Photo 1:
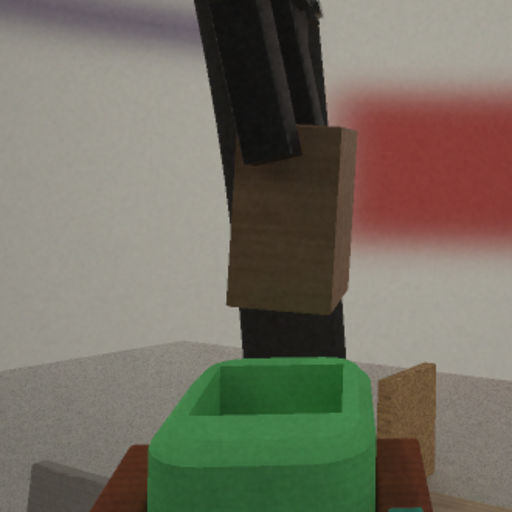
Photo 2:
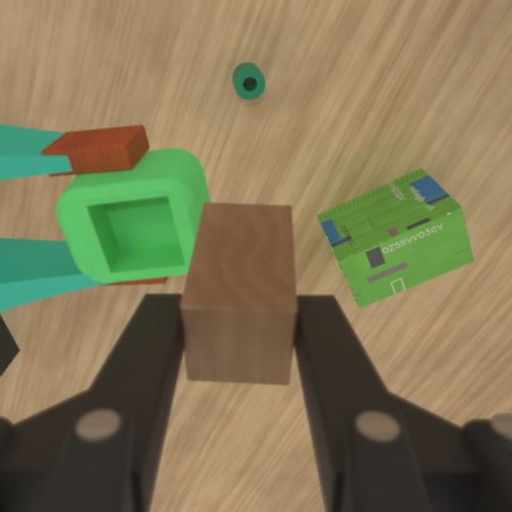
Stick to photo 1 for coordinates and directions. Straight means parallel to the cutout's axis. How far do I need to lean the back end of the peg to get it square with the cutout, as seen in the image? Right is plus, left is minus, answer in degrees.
-3°
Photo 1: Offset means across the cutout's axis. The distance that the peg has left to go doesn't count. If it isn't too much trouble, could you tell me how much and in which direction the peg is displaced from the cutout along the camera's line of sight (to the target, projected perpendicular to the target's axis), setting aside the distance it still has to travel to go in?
29 mm away from the camera
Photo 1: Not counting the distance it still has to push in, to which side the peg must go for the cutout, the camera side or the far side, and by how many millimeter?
To the camera side, 29 mm.
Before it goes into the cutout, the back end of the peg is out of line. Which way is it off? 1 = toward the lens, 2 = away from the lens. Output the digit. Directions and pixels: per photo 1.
1
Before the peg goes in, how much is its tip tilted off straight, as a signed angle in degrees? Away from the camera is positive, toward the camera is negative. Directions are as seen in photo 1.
+3°
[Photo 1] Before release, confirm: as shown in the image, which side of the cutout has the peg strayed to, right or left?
Right
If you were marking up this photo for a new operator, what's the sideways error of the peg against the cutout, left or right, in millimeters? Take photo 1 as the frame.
Right, 3 mm
